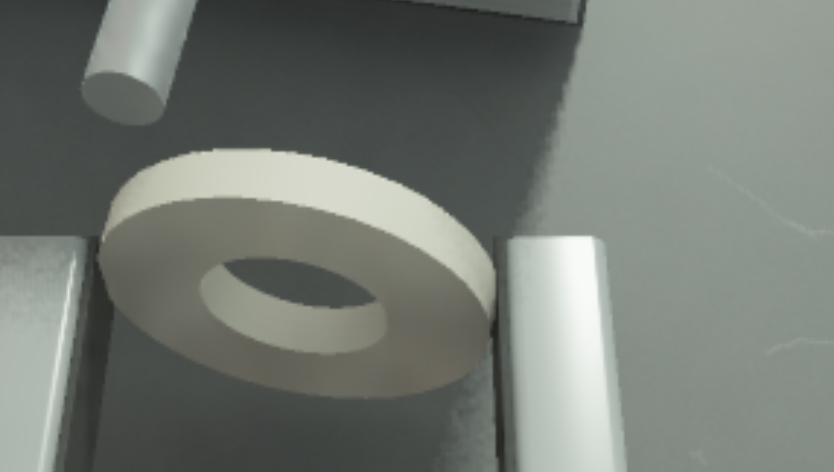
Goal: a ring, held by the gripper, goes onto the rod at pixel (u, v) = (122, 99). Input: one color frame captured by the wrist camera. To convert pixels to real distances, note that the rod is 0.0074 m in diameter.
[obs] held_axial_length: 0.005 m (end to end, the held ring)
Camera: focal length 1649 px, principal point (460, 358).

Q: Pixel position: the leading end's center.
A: (304, 261)
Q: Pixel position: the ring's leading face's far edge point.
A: (272, 341)
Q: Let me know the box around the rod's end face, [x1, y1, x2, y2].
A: [80, 71, 163, 125]
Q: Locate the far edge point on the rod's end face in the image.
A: (118, 122)
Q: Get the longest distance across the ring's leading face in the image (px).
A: 394
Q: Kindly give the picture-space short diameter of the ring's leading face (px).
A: 191
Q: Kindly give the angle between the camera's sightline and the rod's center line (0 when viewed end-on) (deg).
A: 55
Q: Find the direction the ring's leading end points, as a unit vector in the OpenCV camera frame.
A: [0.15, -0.88, 0.45]
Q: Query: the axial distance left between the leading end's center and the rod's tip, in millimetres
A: 10.7
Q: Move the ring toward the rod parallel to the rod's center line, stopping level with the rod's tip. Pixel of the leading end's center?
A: (327, 163)
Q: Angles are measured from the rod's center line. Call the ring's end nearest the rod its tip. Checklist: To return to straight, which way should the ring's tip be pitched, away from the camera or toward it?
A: The tip should be pitched 3° away from the camera.
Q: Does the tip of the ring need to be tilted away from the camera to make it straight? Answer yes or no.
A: yes
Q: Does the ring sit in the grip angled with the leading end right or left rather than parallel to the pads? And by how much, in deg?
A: 10 degrees right
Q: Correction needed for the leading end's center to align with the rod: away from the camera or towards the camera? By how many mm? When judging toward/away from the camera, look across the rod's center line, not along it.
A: 0.7 mm towards
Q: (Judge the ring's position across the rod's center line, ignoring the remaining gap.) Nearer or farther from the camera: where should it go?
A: nearer
